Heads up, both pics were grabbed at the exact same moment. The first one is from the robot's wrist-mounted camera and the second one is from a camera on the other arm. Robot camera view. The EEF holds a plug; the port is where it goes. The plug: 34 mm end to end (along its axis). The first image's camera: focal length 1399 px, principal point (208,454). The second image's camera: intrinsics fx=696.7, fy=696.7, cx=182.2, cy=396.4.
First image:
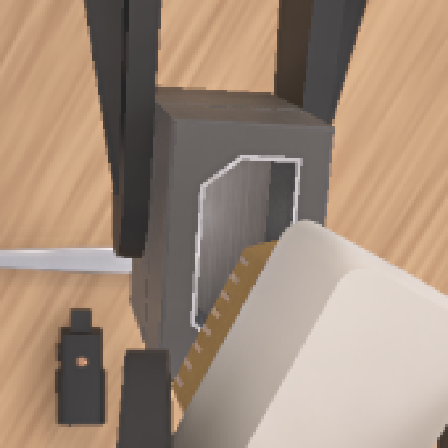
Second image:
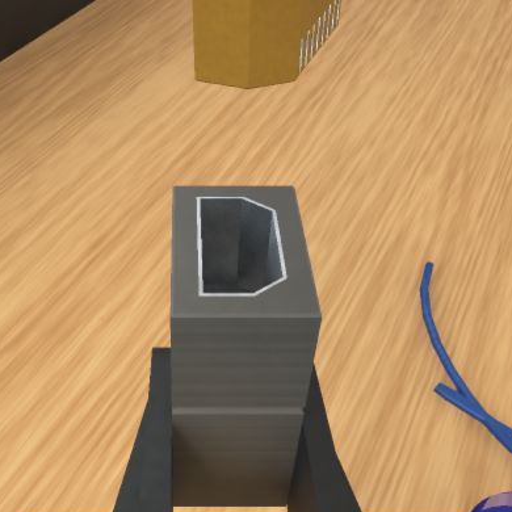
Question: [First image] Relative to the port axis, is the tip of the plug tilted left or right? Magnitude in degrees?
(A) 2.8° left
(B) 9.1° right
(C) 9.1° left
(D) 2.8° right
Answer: A

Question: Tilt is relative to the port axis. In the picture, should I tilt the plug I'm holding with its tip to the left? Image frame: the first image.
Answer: No

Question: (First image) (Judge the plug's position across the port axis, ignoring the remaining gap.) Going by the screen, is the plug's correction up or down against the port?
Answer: The correction is up on the screen.

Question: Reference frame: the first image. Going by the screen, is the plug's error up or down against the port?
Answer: The error is down on the screen.

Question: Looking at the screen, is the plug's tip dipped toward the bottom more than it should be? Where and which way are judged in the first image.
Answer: Yes

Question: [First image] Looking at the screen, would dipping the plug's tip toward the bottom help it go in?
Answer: No

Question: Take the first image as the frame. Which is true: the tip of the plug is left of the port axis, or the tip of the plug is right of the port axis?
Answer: Left

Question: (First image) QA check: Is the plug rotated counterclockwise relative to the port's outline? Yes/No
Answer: No

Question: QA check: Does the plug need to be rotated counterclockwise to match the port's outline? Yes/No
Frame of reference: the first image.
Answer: Yes
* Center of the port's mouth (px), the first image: (244,258)
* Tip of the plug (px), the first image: (251,338)
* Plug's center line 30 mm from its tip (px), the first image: (330,427)
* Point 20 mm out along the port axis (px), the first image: (274,298)
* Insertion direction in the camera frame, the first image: [-0.13, -0.34, 0.93]
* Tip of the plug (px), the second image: (275,47)
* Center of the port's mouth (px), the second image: (239,242)
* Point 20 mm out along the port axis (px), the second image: (249,94)
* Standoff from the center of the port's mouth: 24.0 mm
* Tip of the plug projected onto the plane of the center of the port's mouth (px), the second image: (258,229)
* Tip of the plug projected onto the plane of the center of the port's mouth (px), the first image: (217,284)

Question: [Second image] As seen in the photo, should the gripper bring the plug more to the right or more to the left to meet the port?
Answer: It should bring it more to the left.
